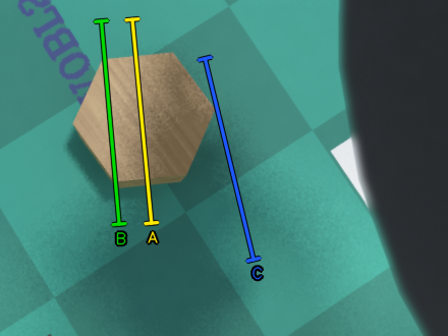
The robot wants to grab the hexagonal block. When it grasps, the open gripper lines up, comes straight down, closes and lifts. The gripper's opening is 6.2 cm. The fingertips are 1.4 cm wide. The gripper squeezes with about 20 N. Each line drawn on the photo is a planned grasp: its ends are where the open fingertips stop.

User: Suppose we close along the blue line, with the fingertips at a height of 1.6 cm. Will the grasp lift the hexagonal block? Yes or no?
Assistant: No
